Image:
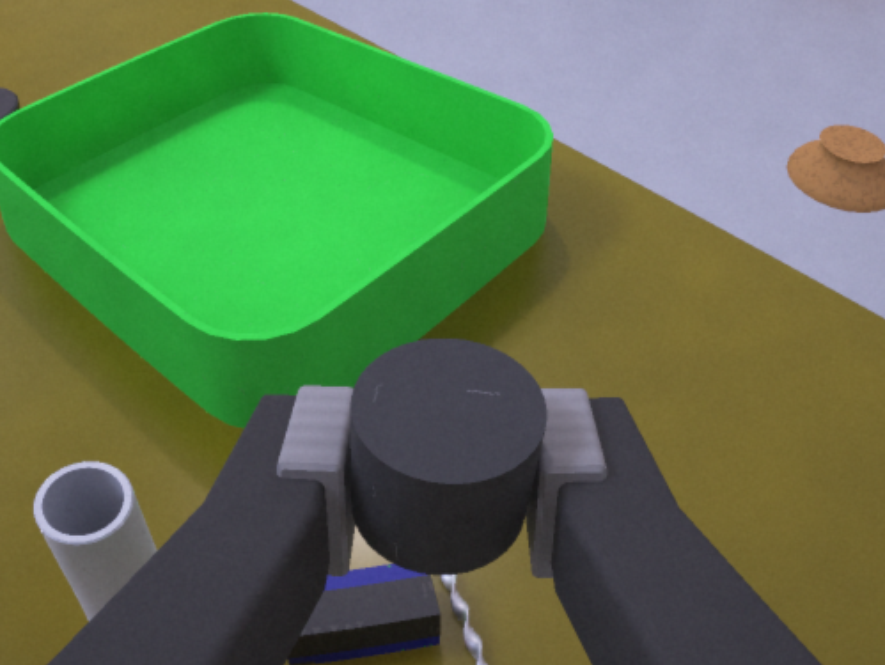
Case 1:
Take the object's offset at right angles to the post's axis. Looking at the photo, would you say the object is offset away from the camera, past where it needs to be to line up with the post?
No

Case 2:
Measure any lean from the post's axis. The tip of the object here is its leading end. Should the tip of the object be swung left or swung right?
It should be swung right.

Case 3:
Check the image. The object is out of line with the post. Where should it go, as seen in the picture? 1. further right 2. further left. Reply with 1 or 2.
2

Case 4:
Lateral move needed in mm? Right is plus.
-36.8 mm
